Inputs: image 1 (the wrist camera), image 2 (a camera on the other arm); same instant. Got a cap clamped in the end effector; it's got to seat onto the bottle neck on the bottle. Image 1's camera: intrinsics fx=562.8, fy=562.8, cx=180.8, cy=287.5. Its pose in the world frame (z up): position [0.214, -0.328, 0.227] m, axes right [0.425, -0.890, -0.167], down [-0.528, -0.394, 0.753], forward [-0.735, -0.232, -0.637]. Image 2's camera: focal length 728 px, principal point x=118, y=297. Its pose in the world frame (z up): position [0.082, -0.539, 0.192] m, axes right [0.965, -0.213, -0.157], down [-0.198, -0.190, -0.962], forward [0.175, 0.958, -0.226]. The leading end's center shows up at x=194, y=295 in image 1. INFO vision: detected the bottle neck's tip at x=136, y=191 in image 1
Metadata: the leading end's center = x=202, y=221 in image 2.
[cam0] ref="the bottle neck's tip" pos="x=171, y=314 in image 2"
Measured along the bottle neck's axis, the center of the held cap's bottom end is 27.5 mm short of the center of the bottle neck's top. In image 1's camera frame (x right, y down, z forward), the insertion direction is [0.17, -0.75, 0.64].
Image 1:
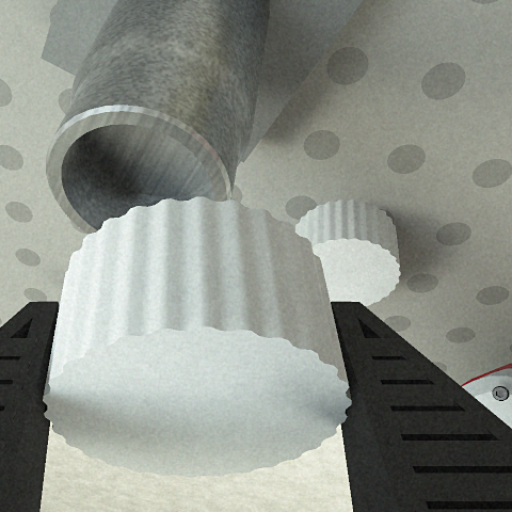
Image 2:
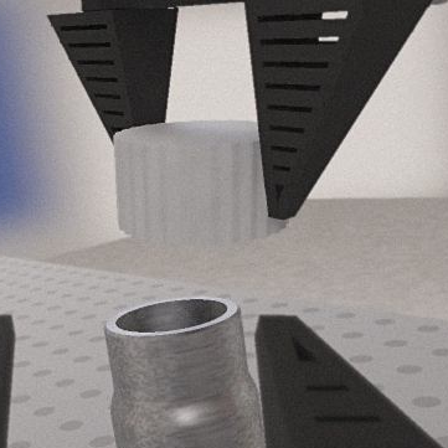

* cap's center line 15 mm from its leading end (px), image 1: x=195, y=368
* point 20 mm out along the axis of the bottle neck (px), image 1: x=113, y=259
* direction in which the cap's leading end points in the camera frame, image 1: [0.00, -0.76, 0.65]
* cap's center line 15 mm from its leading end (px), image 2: x=201, y=165
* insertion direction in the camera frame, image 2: [0.16, 0.96, 0.23]
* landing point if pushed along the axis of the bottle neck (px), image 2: x=215, y=319
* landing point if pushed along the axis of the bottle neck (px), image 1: x=214, y=194

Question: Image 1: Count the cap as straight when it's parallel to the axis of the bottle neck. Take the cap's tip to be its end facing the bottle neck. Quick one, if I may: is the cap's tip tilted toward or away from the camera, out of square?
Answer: Away

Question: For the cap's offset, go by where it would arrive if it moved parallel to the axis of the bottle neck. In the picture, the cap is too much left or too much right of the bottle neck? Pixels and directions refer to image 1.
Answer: Too much right

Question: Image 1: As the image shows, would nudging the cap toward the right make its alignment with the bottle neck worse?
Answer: Yes

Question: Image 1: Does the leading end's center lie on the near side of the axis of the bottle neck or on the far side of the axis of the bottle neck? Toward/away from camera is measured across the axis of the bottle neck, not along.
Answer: near side

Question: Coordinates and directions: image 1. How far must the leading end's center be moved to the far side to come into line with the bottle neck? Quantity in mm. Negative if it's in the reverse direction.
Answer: 5

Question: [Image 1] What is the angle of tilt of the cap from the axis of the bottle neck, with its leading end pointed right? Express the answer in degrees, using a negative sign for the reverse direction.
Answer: -9.3

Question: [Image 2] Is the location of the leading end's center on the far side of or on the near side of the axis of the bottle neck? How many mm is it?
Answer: 11 mm to the near side

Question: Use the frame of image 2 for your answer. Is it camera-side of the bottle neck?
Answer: Yes.

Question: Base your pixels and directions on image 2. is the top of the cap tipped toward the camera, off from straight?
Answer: yes

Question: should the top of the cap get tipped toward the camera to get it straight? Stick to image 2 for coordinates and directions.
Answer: no
